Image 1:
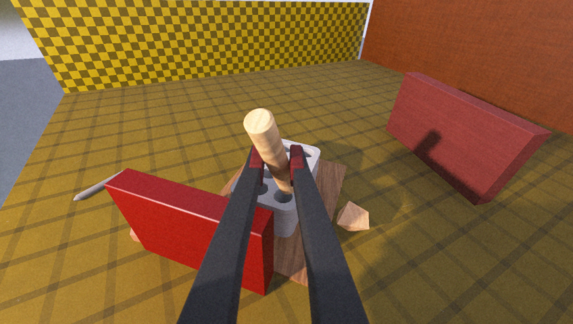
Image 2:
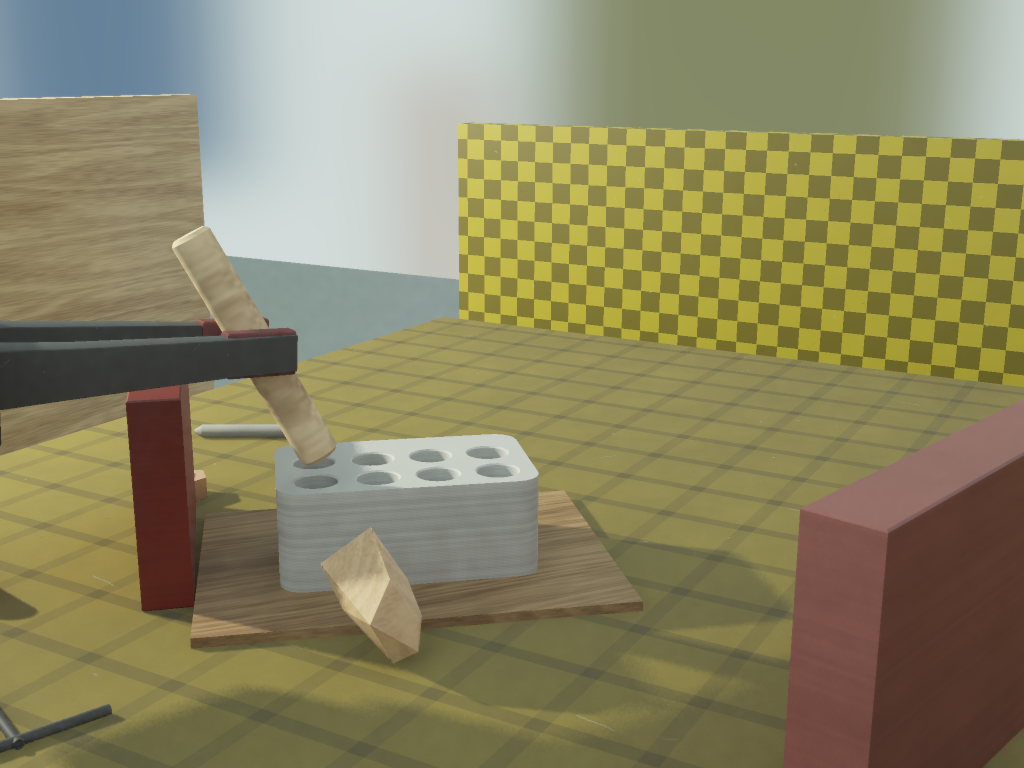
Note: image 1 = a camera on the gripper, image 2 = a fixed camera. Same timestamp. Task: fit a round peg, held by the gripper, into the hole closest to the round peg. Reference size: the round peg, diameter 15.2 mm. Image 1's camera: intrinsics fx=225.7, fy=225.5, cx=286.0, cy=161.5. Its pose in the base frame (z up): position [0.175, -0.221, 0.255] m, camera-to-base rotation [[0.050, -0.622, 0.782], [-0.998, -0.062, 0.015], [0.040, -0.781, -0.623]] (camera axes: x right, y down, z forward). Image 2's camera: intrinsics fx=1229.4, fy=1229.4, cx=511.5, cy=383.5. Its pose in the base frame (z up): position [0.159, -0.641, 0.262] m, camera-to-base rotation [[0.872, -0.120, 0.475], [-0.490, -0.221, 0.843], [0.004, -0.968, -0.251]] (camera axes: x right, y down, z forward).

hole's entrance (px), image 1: [283, 195]
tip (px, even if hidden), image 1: [288, 186]
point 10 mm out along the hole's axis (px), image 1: [283, 187]
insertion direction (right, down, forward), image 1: [-0.04, 0.78, 0.62]
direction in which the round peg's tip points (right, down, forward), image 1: [0.17, 0.44, 0.88]
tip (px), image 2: [321, 456]
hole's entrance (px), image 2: [316, 481]
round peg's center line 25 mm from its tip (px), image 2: [287, 400]
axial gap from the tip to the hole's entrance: 11 mm
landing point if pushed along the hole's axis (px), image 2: [322, 483]
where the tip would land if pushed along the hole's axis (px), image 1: [288, 195]
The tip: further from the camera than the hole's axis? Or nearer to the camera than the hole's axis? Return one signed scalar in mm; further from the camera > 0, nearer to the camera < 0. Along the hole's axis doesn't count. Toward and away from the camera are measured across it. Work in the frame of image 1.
+1
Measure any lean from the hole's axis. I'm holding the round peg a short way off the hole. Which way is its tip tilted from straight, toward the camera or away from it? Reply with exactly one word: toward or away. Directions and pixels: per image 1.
away
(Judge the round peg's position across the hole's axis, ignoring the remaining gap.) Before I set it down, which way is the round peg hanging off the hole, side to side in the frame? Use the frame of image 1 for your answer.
Right
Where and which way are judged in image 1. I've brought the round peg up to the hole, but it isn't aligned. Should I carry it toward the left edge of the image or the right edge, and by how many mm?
The left edge, 4 mm
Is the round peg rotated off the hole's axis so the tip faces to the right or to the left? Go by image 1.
right
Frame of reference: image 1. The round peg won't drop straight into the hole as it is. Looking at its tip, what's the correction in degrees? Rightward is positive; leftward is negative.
-11°
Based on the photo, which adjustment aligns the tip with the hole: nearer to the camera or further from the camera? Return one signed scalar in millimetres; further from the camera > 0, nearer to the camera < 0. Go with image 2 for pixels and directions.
+4
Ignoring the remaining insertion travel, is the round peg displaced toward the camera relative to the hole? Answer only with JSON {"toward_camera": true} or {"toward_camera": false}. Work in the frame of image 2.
{"toward_camera": true}
